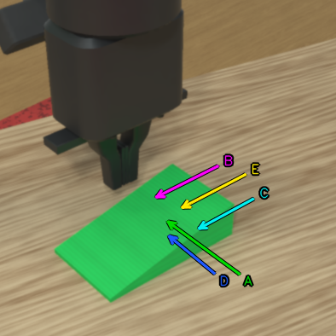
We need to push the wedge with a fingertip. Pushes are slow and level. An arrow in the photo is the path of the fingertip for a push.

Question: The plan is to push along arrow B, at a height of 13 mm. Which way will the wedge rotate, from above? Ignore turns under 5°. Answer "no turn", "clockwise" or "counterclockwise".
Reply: counterclockwise
